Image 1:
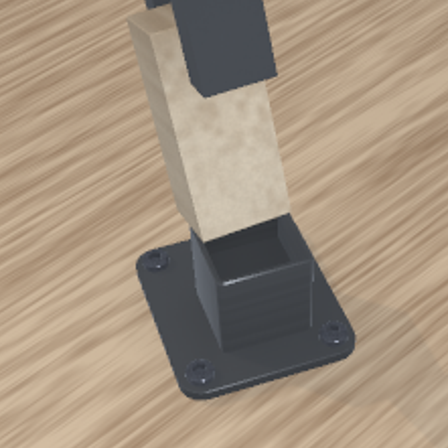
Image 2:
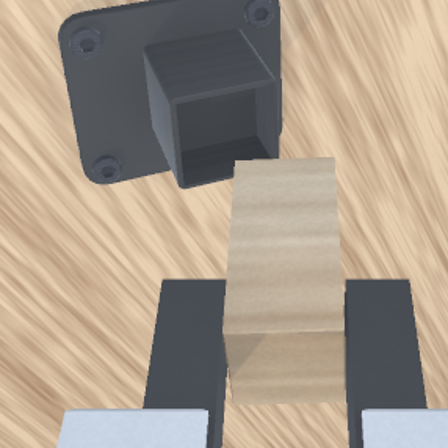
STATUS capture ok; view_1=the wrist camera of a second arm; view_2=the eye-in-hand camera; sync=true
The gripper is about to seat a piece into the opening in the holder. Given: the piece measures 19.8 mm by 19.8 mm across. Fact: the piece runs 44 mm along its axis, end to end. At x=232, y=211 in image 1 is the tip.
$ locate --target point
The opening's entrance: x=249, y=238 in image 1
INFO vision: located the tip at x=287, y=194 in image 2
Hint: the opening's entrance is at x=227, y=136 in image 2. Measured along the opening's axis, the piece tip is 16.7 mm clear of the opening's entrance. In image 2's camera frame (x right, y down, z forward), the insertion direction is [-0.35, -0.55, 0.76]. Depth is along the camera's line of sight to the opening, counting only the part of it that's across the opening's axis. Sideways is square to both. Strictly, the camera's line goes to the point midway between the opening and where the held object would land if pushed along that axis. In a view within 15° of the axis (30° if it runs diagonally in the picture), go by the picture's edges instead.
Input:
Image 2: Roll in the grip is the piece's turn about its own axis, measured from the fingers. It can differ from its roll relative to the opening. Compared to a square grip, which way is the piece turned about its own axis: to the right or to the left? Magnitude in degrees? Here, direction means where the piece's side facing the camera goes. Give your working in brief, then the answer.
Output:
Across its tip, its midline runs from x=239, y=196 to x=335, y=193
Square in the fingers, that would run from x=239, y=194 to x=335, y=194
So it's rolled about 3° to the left
Answer: Left, 3 deg

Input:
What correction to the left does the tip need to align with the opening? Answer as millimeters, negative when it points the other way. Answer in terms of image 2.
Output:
4.6

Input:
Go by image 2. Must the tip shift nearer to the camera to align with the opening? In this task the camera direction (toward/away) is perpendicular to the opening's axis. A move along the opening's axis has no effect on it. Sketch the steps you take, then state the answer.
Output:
Image 2: tip at x=287, y=194, opening at x=227, y=136
Image 1: tip at x=232, y=211, opening at x=249, y=238
Let g be the gap along the axis, d the offset away from image 2's camera, and s the offset to the right in image 2
s ≈ 4.6 mm
In image 2 it looks 16.4 mm out along the axis: 0.6 g + 0.8 d - 0.02 s = 16.4
In image 1 it looks 5.8 mm out along the axis: 0.71 g - 0.44 d - 0.55 s = 5.8
Solving: g = 16.7 mm, d = 8.1 mm
Answer: Yes
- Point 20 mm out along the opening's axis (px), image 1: x=246, y=172
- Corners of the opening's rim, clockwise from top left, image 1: x=193, y=220, x=276, y=198, x=308, y=256, x=220, y=280
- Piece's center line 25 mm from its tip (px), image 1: x=206, y=101
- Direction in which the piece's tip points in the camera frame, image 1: [0.21, 0.84, 0.50]
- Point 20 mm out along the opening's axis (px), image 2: x=257, y=190
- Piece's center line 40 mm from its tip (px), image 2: x=286, y=352
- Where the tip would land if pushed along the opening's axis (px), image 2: x=261, y=150
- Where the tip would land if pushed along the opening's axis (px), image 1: x=236, y=265

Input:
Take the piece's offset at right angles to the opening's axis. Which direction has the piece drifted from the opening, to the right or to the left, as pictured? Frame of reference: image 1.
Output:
It has drifted to the left.

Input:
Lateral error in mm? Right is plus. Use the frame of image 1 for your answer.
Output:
-3.4 mm
